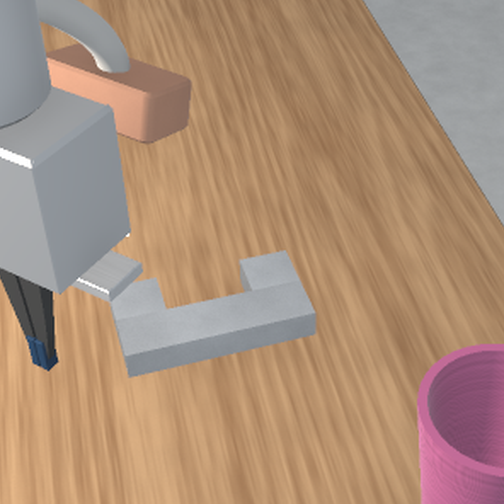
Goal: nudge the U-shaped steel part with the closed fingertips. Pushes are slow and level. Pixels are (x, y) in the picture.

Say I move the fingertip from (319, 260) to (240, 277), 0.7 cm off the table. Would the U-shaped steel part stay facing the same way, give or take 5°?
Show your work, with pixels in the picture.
In the picture, it goes mostly left.
The center of mass is at (212, 316).
The push's line passes above the center of mass.
Pushing left, above the center of mass, turns it counterclockwise.
Answer: No.
